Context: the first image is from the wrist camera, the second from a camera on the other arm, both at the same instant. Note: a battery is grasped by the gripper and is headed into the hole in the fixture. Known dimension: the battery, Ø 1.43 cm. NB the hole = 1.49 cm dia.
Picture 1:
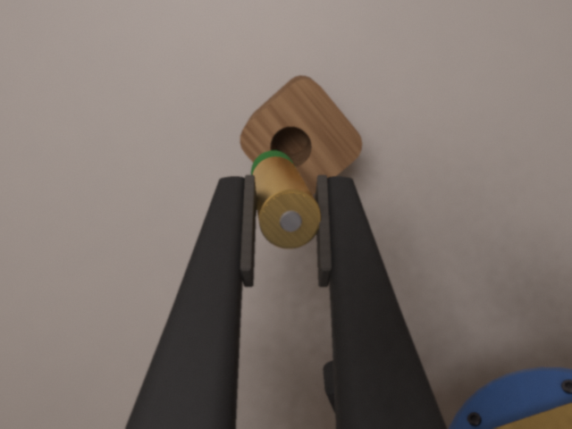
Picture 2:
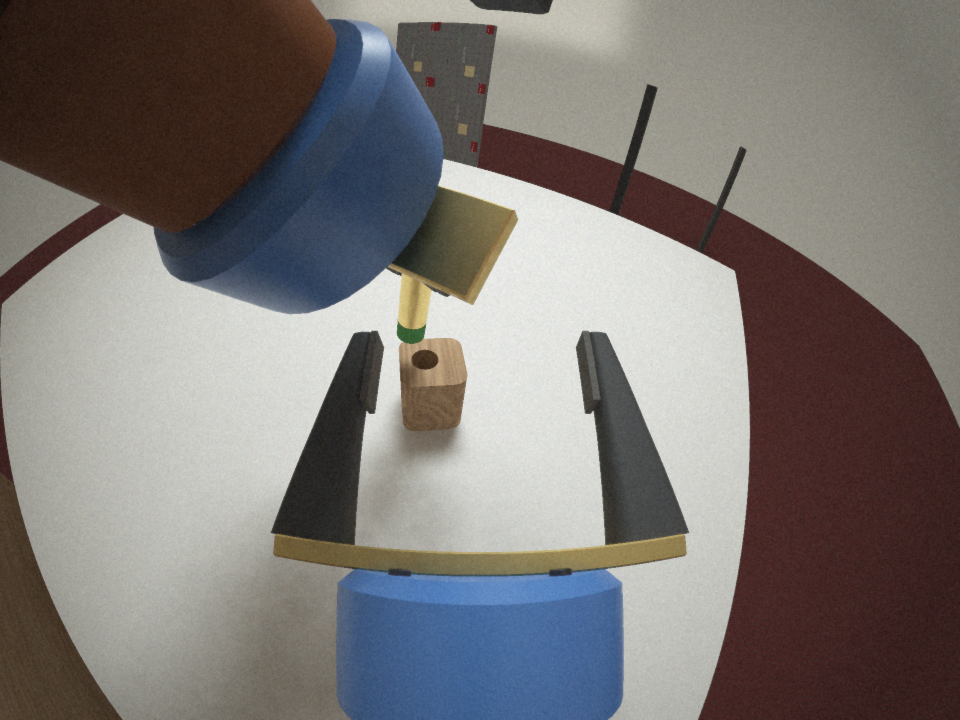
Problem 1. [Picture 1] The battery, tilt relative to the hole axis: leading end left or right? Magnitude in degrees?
6° left
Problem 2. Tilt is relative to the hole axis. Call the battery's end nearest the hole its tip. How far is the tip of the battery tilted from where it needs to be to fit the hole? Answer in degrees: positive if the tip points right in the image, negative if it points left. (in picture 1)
-6°
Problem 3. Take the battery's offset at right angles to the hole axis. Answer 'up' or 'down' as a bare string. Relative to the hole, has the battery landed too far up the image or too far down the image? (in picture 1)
down
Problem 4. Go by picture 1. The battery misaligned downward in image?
Yes
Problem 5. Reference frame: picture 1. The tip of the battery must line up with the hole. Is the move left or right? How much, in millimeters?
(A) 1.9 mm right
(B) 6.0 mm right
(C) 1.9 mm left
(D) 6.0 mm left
B
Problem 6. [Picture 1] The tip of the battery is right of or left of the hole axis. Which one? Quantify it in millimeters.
6.0 mm left
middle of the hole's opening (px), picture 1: [290, 147]
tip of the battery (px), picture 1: [272, 172]
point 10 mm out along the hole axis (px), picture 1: [291, 152]
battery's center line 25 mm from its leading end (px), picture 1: [280, 192]
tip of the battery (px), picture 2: [410, 333]
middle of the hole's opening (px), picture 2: [424, 359]
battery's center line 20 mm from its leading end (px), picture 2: [414, 304]
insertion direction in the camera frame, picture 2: [-0.12, 0.68, 0.72]
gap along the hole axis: 19.1 mm
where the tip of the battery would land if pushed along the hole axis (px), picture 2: [410, 359]
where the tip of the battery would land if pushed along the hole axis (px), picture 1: [274, 160]
